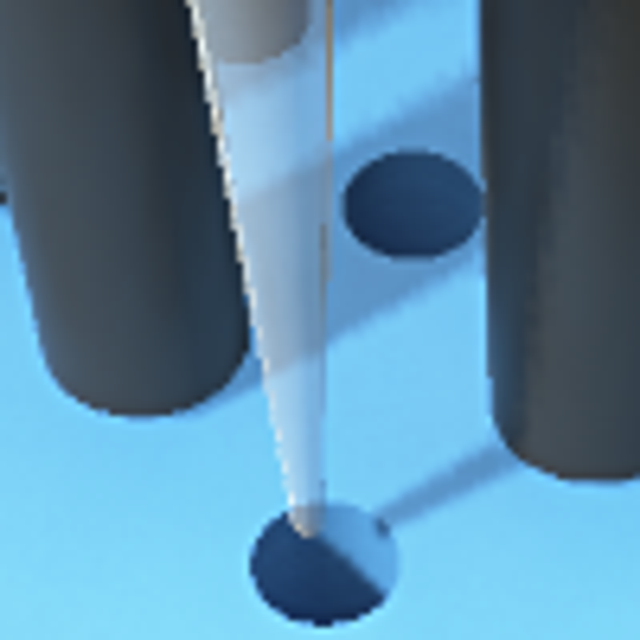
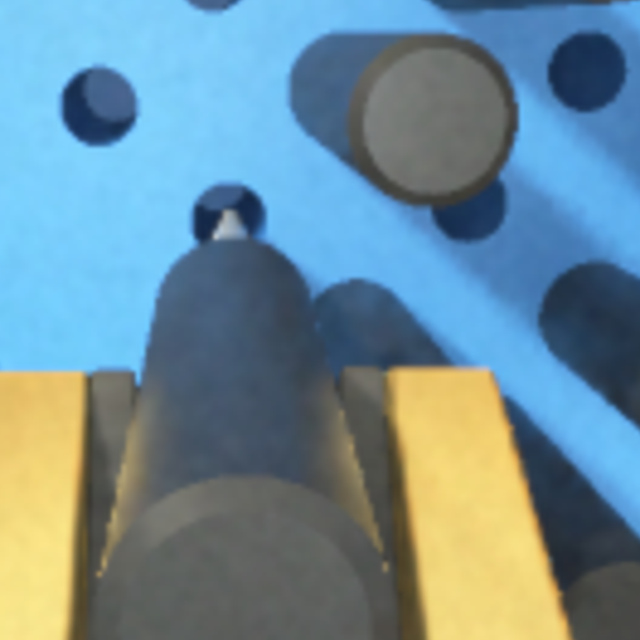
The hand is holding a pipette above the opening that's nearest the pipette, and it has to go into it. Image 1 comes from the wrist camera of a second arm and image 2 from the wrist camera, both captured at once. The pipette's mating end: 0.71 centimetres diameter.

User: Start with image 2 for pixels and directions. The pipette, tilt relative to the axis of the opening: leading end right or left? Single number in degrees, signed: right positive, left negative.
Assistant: 2

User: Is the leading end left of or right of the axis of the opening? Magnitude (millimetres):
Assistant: 0 mm

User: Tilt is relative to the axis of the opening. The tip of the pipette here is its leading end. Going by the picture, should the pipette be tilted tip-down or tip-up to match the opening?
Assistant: tip-down

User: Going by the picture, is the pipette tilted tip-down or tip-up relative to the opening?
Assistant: tip-up
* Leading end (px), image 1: (308, 526)
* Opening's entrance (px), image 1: (325, 563)
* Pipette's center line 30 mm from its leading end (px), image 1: (273, 133)
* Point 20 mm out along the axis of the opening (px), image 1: (297, 313)
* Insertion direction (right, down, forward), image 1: [-0.05, 0.45, 0.89]
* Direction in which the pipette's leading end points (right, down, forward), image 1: [-0.07, 0.42, 0.90]
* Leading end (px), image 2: (230, 217)
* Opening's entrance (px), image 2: (229, 221)
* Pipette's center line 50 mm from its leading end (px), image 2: (233, 315)
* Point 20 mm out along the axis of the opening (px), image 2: (236, 246)
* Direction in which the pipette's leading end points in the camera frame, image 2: [0.02, -0.26, 0.96]
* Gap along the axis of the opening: 3 mm
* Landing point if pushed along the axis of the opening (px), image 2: (229, 214)
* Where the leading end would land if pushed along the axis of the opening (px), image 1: (312, 560)

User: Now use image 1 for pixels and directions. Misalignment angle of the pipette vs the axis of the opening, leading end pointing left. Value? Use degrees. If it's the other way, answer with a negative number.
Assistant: 1

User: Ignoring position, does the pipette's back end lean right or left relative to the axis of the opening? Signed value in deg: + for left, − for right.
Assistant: -1
